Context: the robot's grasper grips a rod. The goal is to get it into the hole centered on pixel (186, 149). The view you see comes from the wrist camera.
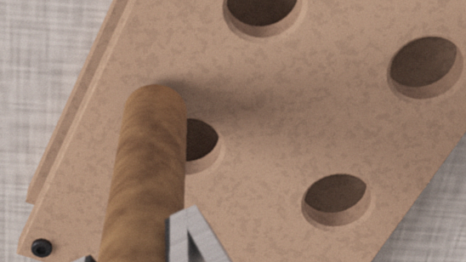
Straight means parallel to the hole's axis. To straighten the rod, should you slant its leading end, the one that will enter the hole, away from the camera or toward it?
toward
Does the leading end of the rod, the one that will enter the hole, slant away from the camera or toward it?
away
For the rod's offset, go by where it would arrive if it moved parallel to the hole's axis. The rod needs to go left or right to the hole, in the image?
Right
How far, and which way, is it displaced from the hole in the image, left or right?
7.3 mm left
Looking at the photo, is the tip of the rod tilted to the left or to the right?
To the right.
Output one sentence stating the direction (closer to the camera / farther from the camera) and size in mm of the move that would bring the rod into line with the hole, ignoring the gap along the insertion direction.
Move it 14.5 mm farther from the camera.
